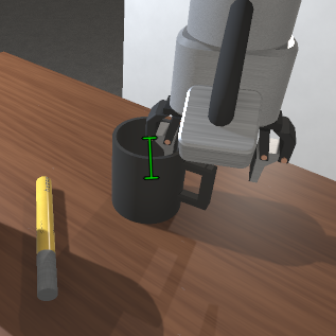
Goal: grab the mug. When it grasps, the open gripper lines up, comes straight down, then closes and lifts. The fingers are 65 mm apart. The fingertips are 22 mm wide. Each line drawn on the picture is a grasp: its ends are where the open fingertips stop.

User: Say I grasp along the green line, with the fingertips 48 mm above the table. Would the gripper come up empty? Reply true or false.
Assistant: true
